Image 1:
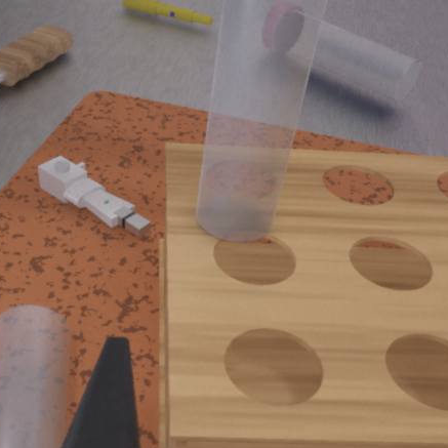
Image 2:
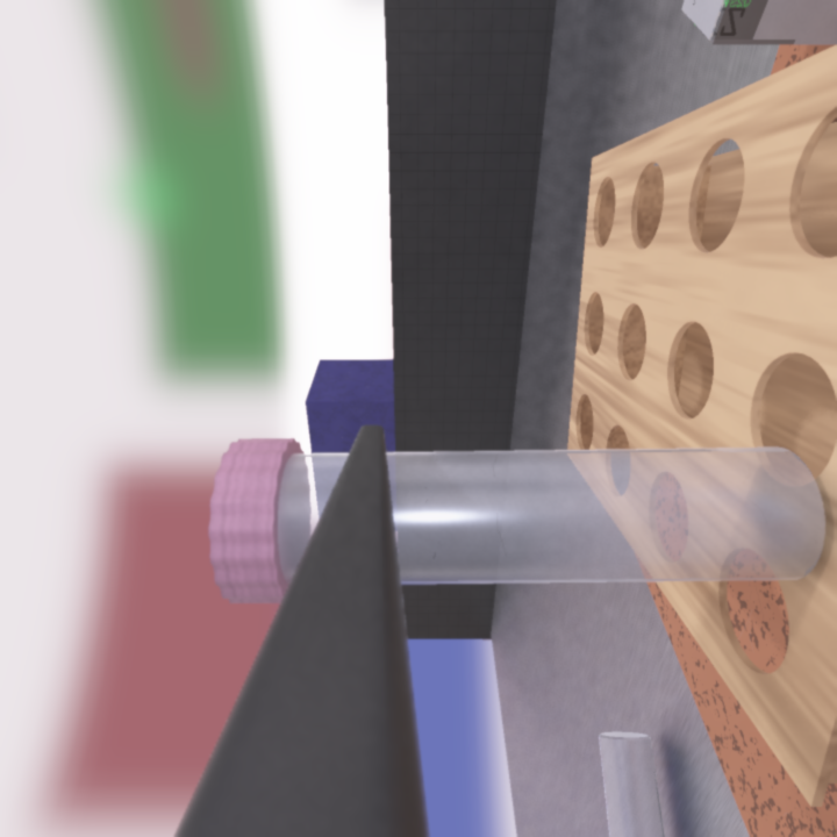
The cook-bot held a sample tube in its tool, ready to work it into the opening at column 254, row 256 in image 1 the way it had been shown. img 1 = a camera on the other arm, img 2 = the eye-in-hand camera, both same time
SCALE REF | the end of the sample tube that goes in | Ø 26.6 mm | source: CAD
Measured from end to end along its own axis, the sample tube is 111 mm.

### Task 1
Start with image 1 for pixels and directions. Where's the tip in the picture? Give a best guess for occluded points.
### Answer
[233, 220]

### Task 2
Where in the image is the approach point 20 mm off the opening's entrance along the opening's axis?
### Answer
[265, 206]

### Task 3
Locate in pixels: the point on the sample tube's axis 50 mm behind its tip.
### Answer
[260, 77]

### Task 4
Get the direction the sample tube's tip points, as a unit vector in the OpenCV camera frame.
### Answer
[-0.07, 0.71, 0.70]

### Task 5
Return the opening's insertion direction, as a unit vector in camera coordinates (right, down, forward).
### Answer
[-0.06, 0.70, 0.71]

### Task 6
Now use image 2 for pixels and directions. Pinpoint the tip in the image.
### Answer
[784, 512]

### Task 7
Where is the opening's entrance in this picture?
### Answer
[789, 419]

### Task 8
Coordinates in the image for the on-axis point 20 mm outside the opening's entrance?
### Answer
[690, 419]

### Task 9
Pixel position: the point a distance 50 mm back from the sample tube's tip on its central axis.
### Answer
[537, 515]

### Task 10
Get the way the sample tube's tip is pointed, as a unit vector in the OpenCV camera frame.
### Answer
[1.00, -0.02, -0.02]

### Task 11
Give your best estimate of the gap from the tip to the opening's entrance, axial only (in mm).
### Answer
0.8 mm

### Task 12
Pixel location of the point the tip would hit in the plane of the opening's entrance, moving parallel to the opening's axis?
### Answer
[788, 512]

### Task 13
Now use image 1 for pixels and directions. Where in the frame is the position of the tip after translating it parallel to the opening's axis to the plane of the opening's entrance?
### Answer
[233, 221]

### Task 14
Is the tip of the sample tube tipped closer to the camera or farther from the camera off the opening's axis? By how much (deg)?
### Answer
closer, 1°

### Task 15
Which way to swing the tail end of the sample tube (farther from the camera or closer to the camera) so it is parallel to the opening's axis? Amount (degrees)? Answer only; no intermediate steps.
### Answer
closer, 1°

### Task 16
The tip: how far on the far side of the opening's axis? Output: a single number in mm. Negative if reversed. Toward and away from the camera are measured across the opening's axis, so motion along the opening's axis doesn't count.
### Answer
+16.4

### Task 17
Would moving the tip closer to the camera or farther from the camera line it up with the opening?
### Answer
closer

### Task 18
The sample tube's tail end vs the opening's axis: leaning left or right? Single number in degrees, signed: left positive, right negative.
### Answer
0

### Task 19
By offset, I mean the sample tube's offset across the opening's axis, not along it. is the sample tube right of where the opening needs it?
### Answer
no

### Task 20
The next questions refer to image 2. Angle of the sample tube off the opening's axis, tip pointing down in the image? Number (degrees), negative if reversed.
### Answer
-1
